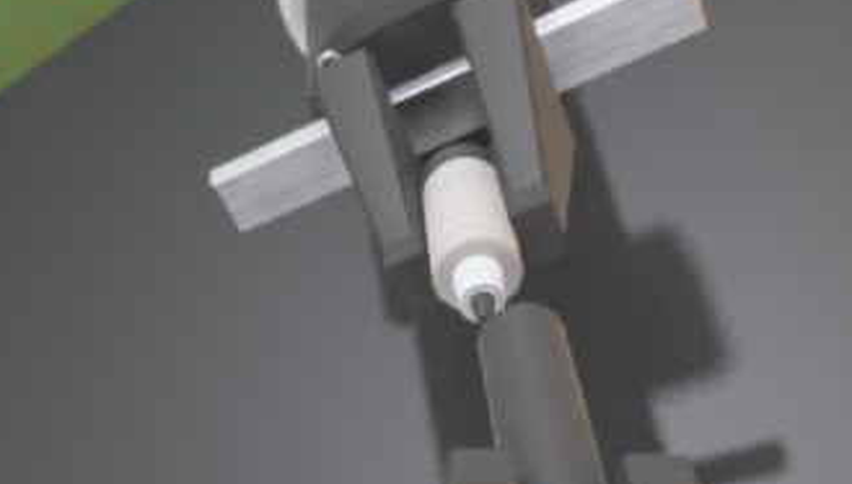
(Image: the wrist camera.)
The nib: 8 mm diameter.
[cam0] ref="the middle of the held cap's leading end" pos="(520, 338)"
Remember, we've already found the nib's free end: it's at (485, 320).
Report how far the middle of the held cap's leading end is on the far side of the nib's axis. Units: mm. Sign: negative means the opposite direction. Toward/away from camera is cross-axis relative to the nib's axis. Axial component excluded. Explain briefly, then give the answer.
Leading end at (520, 338), nib at (485, 320)
Gap along the axis ≈ 20.4 mm
Pushed straight on, it lands at (503, 261)
Its miss has a component of 53.5 px toward the camera
Scale that way ≈ 5.62 px/mm
Offset = 53.5 / 5.62 = 9.5 mm
Final answer: -9.5

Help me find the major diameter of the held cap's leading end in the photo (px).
87 px

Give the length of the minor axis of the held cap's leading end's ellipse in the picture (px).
69 px

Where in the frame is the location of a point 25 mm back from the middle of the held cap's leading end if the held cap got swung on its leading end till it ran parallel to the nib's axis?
(545, 455)

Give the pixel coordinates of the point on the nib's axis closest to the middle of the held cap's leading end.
(499, 399)

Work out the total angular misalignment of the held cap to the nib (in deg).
0°
